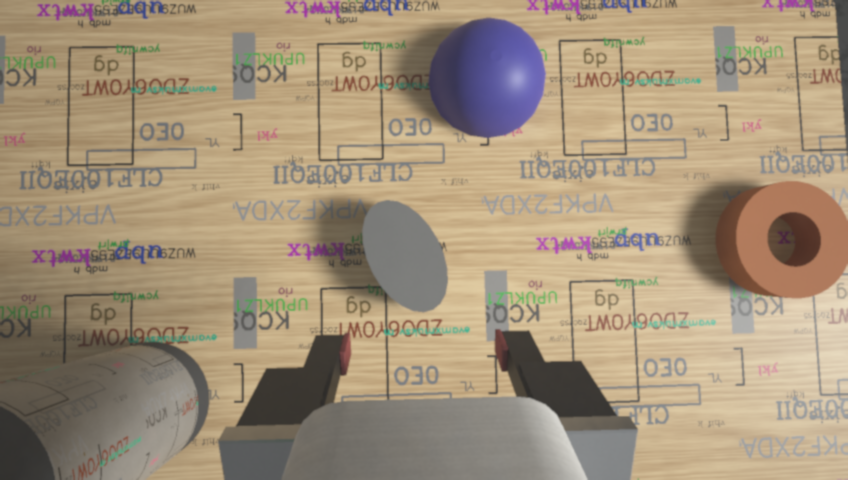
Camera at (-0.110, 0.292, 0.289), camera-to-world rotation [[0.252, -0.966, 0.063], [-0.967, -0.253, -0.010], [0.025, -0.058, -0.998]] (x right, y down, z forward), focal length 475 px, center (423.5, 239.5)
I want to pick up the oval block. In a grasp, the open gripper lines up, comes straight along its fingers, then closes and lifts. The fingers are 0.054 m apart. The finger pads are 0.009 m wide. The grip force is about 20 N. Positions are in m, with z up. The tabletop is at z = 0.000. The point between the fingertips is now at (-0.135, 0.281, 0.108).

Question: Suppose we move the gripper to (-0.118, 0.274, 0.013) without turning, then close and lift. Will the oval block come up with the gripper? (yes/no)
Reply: no

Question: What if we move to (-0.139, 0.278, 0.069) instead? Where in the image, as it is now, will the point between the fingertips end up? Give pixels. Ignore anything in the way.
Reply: (424, 338)

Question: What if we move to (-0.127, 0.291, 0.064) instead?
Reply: (404, 304)

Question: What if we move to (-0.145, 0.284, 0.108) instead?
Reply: (408, 364)

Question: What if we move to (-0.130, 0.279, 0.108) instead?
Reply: (430, 330)
